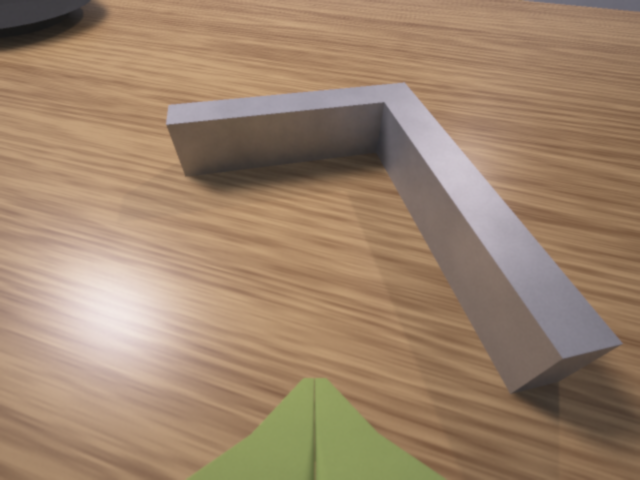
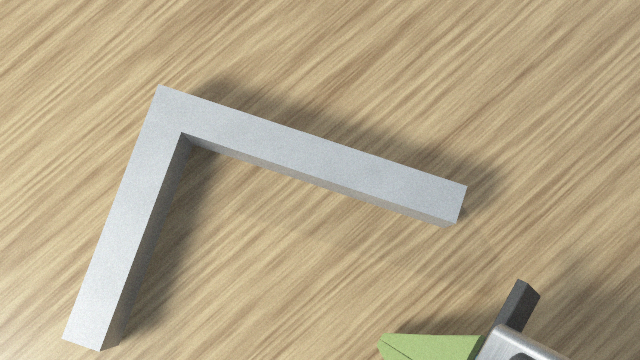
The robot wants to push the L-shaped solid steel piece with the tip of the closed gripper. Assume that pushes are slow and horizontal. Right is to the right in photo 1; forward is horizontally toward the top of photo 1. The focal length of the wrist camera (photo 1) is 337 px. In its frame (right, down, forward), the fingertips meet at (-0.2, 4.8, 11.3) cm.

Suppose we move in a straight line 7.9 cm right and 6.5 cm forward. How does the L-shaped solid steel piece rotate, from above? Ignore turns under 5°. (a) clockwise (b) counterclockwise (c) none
b

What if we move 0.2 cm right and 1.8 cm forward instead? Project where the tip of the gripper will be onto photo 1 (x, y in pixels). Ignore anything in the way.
(320, 332)

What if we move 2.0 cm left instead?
(254, 382)

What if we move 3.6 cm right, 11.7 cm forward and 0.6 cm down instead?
(379, 174)

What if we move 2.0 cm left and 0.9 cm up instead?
(251, 372)
